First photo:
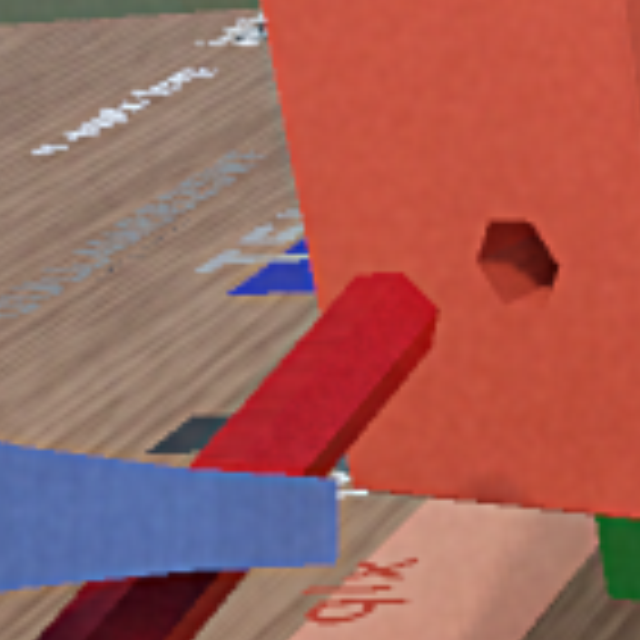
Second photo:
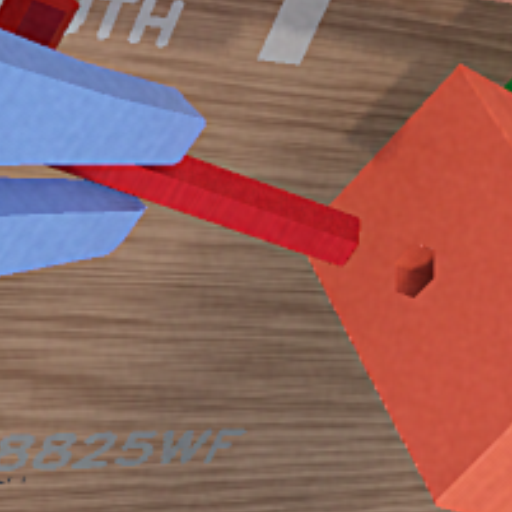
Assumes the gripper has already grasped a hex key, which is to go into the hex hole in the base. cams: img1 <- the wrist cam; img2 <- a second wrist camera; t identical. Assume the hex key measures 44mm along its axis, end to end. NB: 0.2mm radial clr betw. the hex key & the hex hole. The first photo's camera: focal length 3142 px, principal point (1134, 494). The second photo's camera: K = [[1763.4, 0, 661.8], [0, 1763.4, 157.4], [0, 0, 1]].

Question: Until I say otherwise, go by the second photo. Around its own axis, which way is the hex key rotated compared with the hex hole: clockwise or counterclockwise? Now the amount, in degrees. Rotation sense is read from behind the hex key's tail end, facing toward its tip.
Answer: counterclockwise, 2°
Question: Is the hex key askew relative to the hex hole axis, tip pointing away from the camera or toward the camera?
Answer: toward
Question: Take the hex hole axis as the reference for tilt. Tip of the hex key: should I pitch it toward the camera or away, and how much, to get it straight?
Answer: Away, 17°
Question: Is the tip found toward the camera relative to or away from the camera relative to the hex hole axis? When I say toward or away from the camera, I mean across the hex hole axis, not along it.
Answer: toward
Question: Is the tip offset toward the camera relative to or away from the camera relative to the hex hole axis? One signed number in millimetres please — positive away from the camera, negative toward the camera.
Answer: -0.7
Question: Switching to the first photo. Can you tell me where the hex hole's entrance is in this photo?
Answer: (517, 264)
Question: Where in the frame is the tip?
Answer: (397, 308)
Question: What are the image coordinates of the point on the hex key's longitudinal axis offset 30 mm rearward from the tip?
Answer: (161, 585)
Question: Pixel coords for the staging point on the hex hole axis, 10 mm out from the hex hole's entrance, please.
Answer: (421, 309)
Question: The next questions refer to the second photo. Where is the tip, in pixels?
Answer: (347, 241)
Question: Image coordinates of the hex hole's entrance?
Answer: (414, 270)
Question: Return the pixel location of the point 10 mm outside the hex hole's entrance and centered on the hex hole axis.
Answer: (354, 245)
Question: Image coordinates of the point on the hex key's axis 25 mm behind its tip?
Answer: (136, 166)
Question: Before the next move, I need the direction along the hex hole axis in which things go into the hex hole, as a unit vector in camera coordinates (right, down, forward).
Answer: [0.56, 0.32, 0.76]
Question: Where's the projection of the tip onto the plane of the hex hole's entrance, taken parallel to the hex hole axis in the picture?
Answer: (418, 270)
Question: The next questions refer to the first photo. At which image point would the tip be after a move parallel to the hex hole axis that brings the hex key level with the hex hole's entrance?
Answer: (511, 255)
